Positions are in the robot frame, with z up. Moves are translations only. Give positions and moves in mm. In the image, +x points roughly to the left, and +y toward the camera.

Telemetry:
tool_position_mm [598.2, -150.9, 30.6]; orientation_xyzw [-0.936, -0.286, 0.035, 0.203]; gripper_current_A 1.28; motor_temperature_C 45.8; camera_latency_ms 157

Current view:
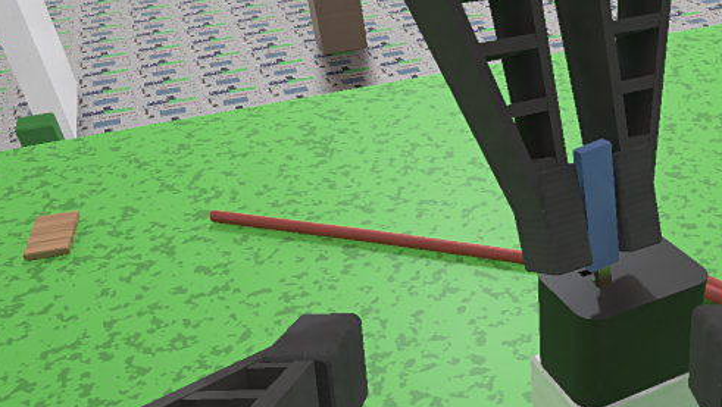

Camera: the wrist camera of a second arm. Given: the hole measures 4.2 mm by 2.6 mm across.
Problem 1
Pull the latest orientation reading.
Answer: [-0.936, -0.286, 0.035, 0.203]

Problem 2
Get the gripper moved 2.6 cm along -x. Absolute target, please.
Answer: [572.2, -150.9, 30.6]

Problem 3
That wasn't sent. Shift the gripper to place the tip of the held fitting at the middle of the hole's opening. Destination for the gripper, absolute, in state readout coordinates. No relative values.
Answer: [602.1, -159.5, 28.8]
